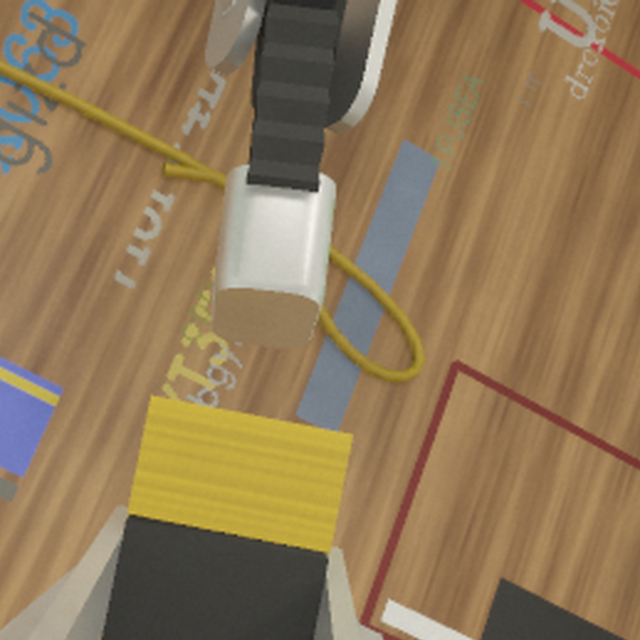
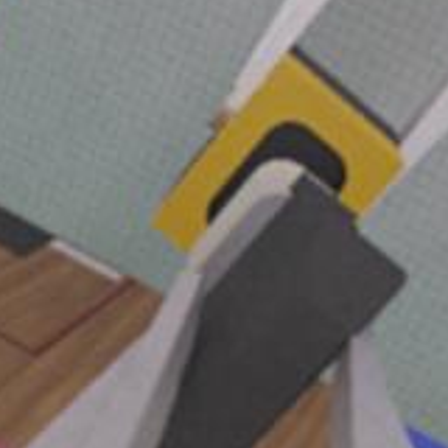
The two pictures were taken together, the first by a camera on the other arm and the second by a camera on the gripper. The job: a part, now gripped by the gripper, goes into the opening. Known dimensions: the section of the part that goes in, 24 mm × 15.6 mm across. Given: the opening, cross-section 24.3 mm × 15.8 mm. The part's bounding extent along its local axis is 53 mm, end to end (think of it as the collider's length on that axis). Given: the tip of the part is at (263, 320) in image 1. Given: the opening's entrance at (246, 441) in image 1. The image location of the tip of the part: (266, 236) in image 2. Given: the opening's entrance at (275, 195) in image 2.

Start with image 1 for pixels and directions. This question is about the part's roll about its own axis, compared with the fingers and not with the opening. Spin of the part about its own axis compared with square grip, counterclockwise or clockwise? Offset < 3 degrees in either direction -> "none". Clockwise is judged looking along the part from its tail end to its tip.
Clockwise
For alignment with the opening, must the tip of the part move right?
Yes
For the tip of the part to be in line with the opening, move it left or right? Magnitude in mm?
1.0 mm right
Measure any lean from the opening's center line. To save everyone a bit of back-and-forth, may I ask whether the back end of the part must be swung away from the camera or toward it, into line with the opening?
Toward
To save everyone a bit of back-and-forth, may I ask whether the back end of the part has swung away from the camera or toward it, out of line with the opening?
Away
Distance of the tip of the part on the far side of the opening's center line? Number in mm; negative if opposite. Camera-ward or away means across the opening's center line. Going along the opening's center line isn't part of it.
2.2
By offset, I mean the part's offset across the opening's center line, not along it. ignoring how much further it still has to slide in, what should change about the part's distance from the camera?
make it closer
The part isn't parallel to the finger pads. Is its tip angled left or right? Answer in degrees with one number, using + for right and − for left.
2.9
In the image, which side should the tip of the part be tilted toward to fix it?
Left
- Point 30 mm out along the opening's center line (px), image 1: (286, 241)
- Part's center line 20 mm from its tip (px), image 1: (279, 190)
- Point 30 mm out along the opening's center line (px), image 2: (266, 240)
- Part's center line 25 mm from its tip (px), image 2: (260, 298)
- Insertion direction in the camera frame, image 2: [0.07, -0.34, 0.94]
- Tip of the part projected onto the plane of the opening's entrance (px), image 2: (272, 209)
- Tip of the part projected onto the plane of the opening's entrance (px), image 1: (239, 443)
